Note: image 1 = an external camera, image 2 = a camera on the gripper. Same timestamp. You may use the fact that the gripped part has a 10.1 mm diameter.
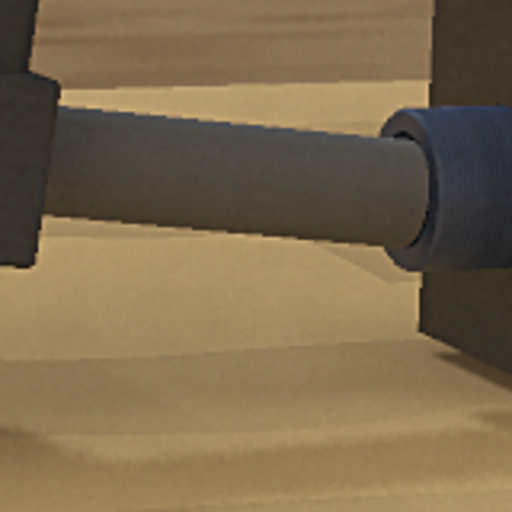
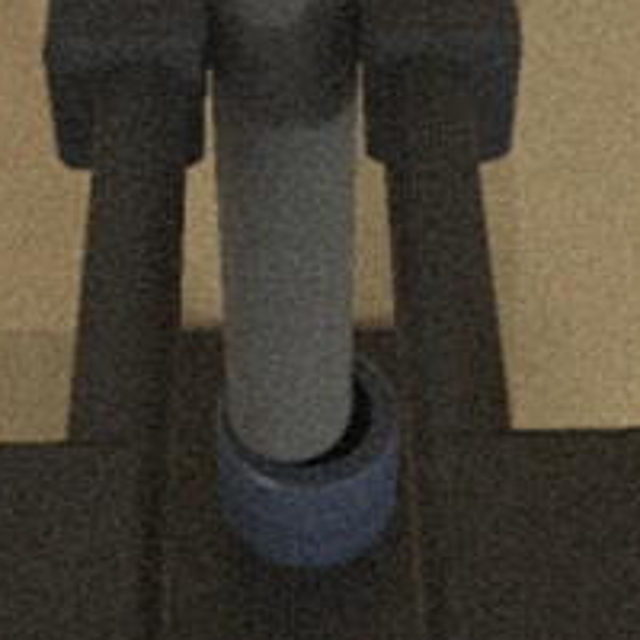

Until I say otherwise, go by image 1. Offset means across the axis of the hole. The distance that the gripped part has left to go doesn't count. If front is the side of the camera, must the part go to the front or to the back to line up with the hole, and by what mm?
To the back, 1.5 mm.

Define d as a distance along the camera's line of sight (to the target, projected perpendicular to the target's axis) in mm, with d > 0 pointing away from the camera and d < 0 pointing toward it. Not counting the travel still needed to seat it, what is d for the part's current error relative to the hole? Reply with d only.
-1.5

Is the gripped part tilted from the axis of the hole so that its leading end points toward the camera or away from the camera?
Away

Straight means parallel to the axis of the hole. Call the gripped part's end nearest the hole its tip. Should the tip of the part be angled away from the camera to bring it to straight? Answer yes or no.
no
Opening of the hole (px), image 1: [403, 189]
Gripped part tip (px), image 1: [403, 194]
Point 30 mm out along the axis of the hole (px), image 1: [104, 199]
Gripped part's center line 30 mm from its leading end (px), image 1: [107, 166]
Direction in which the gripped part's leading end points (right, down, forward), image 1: [0.95, 0.09, 0.31]
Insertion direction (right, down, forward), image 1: [0.96, -0.02, 0.28]
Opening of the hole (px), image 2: [307, 411]
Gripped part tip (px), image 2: [289, 404]
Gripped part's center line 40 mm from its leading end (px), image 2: [284, 82]
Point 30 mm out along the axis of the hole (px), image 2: [310, 147]
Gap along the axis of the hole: 0.8 mm
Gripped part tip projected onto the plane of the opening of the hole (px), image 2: [289, 410]
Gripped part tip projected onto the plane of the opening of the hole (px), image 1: [410, 193]
